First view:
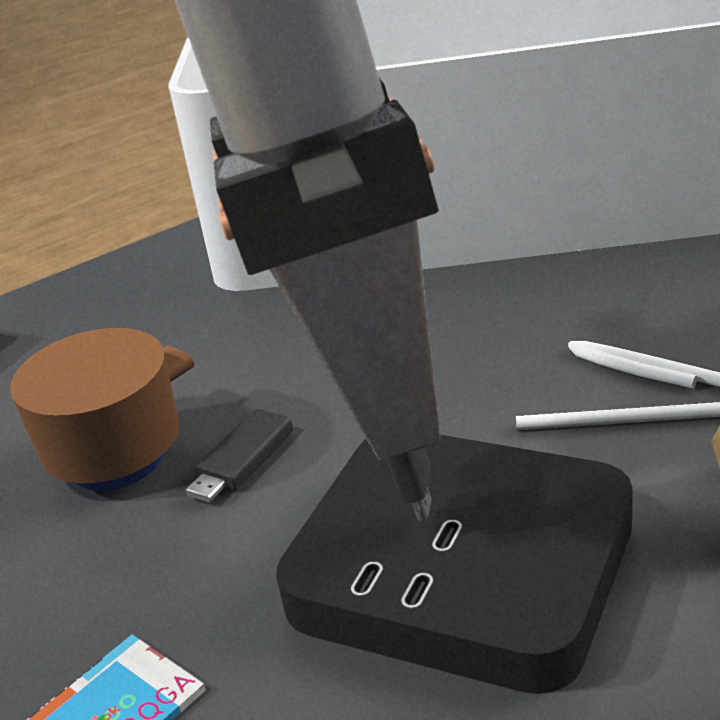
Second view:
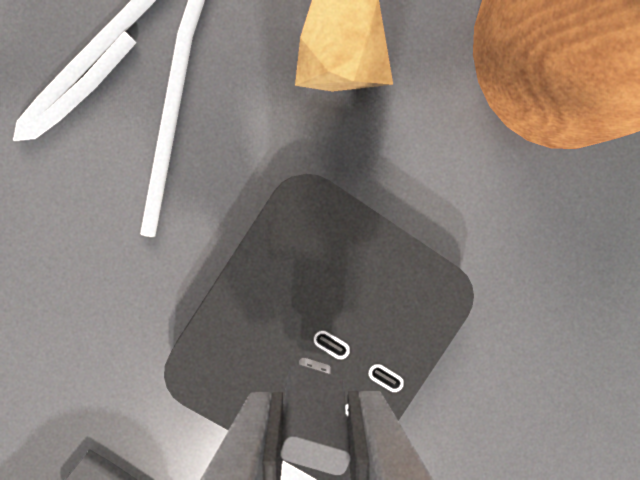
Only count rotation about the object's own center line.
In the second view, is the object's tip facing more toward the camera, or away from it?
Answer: Away
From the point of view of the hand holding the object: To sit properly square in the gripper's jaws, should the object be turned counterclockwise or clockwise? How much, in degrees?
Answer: 19° counterclockwise
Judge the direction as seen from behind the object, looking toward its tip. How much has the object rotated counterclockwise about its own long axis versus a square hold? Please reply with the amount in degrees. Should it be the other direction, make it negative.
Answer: -19
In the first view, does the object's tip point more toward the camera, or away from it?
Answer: Away
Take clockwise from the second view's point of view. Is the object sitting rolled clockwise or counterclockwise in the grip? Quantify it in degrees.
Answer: 19° clockwise
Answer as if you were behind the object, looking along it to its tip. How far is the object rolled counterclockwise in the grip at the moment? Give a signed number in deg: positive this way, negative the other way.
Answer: -19
